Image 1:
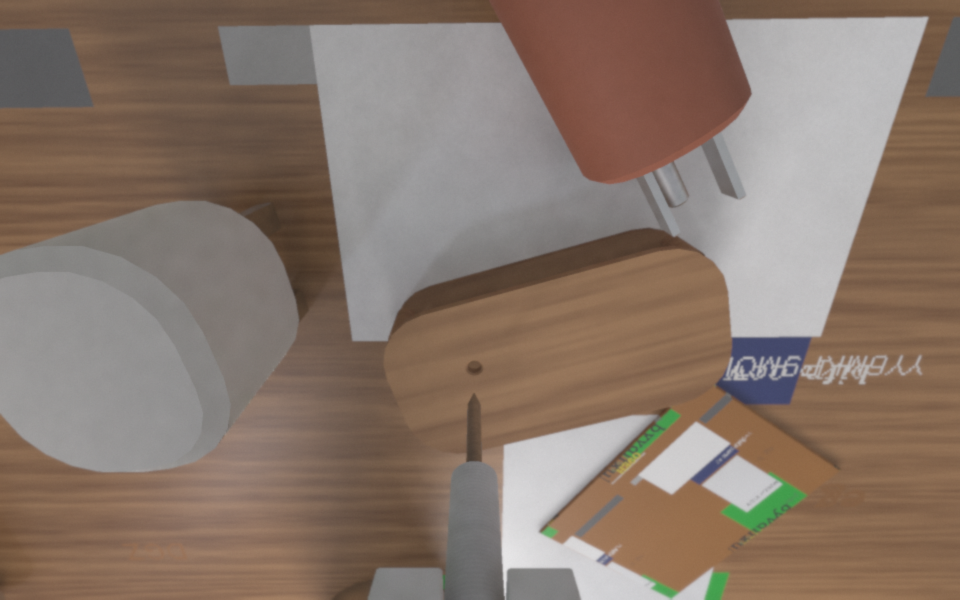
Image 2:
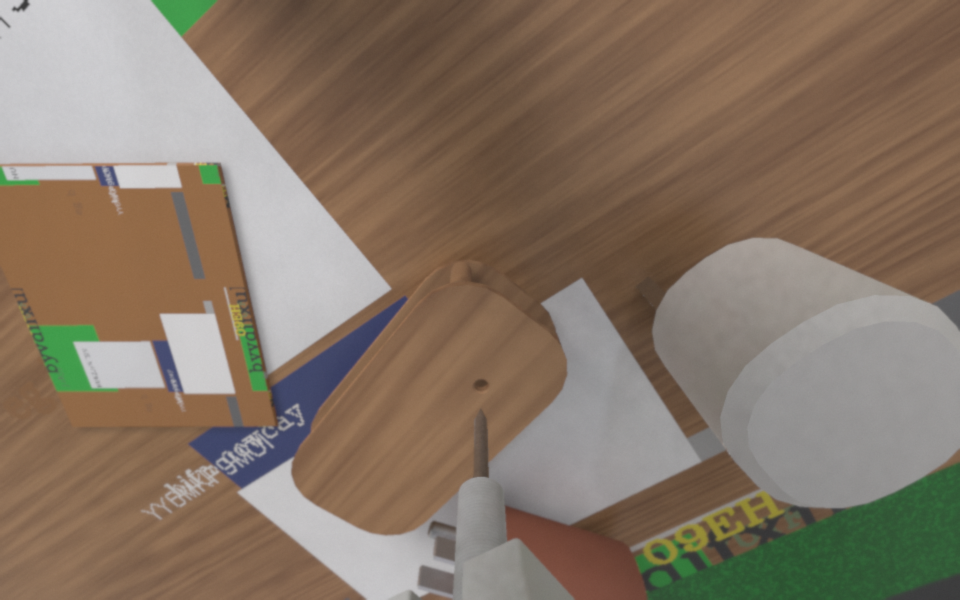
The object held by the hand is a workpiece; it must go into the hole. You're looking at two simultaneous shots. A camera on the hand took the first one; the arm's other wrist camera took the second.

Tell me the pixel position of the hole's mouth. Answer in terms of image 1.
(474, 367)

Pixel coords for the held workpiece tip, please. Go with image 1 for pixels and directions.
(474, 393)

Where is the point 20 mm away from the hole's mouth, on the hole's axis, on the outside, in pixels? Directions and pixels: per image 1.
(474, 422)

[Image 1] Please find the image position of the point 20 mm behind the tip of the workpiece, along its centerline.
(474, 461)

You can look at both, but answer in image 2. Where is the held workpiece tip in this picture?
(480, 409)

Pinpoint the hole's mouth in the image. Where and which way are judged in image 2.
(481, 386)

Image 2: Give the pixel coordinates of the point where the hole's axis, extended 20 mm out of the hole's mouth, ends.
(482, 443)

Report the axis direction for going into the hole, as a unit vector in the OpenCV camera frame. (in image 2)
[0.00, -0.40, 0.92]

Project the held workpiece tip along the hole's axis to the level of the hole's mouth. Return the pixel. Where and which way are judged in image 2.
(480, 384)

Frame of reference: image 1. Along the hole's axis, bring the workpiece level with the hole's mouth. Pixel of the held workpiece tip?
(474, 369)

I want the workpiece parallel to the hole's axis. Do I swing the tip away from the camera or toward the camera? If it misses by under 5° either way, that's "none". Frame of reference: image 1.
none
